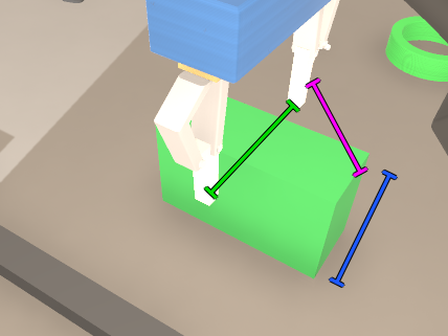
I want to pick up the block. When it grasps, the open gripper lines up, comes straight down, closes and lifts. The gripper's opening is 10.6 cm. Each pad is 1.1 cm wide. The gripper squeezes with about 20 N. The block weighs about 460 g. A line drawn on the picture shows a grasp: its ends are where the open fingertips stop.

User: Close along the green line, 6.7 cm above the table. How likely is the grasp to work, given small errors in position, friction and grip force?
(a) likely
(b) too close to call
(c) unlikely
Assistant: a
